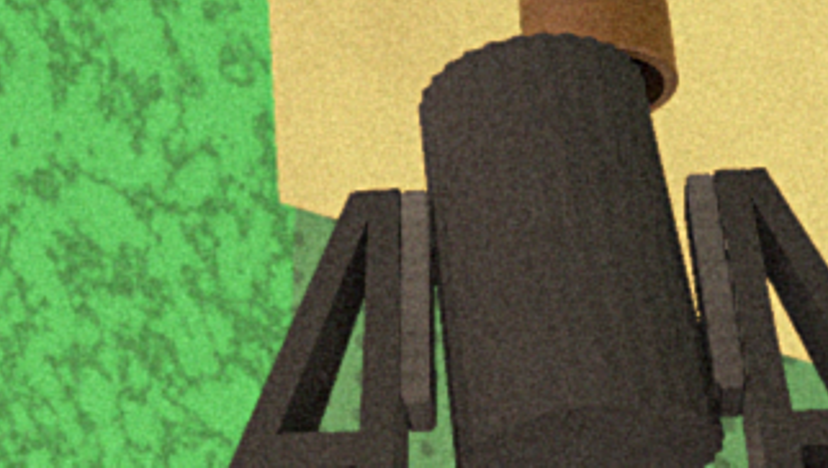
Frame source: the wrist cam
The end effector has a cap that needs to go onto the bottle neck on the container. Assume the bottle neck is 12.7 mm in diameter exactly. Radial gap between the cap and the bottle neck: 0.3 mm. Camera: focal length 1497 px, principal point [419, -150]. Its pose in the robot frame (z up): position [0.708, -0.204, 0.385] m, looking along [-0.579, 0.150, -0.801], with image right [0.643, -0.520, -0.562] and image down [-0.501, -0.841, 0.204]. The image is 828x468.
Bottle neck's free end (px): [601, 88]
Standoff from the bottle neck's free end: 1.0 mm

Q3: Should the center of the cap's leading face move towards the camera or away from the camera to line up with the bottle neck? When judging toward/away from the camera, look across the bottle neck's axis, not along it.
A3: Away

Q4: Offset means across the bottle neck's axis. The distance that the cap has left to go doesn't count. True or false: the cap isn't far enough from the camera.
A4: True
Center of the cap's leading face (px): [530, 99]

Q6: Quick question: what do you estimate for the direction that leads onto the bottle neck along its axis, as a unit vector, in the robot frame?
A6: [0.00, 0.75, -0.67]

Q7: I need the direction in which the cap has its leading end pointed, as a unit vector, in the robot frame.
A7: [-0.09, 0.76, -0.64]

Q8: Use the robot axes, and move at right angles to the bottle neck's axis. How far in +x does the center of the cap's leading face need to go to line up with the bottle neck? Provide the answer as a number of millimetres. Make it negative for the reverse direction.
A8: 3.7

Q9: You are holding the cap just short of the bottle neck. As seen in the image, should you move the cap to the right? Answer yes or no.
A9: Yes

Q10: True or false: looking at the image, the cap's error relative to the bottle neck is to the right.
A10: False

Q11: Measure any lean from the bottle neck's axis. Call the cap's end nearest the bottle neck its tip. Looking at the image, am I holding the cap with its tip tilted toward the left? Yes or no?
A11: Yes

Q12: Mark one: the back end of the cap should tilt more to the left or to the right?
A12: left
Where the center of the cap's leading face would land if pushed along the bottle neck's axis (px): [530, 88]

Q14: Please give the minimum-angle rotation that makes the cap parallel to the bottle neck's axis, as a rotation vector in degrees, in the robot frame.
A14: [-1, -3, -4]

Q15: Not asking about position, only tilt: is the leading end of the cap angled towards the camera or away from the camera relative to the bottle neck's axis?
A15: Away

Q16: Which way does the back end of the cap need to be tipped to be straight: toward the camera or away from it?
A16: The back end needs to be tipped away from the camera.
